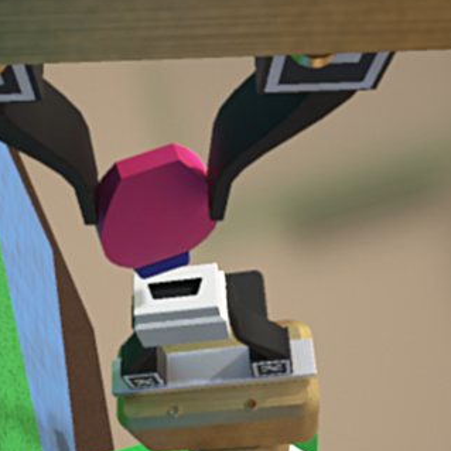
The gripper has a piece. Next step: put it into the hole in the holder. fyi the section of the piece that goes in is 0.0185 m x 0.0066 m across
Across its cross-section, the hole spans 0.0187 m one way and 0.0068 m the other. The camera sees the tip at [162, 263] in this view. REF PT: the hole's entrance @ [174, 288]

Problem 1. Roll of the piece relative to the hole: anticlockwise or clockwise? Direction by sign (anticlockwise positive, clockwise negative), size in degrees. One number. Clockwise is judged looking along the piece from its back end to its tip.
16
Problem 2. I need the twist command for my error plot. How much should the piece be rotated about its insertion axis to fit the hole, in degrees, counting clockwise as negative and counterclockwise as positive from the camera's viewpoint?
-16°
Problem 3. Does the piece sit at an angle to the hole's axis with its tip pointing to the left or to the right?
left
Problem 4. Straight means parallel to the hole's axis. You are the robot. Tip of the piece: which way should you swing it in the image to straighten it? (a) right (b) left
a
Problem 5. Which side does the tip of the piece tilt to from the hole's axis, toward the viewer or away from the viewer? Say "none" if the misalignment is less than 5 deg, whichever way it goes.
away
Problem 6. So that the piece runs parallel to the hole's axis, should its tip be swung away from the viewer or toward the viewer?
toward
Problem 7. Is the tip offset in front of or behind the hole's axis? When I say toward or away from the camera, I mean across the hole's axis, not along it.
in front
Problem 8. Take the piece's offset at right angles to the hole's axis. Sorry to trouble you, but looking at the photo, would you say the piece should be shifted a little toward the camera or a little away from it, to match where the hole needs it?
away
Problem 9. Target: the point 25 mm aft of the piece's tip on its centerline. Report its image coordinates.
[156, 224]
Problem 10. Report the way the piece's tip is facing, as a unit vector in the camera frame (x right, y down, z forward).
[0.07, 0.26, 0.96]
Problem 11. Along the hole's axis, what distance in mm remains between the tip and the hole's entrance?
22.5 mm
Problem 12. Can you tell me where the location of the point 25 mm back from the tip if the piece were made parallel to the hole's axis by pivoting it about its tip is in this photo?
[143, 211]
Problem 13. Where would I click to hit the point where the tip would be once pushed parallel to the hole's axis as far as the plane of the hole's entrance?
[175, 299]
